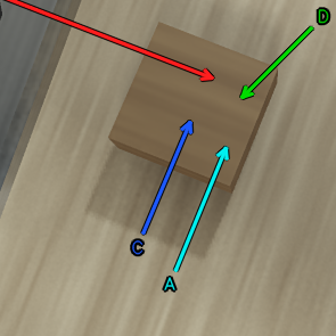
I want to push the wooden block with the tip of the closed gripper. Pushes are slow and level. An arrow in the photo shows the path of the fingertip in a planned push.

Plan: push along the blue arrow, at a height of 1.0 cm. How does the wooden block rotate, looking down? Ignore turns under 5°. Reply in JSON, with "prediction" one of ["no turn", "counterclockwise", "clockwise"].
{"prediction": "no turn"}
